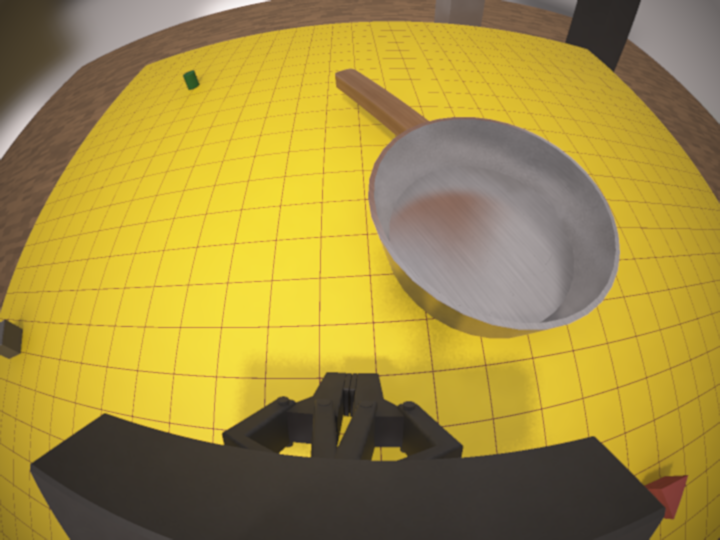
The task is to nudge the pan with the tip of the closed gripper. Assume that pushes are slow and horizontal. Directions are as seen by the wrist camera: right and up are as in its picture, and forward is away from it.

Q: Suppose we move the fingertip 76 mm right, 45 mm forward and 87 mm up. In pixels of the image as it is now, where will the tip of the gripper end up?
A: (477, 215)

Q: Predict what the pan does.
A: It slides along with almost no turn.
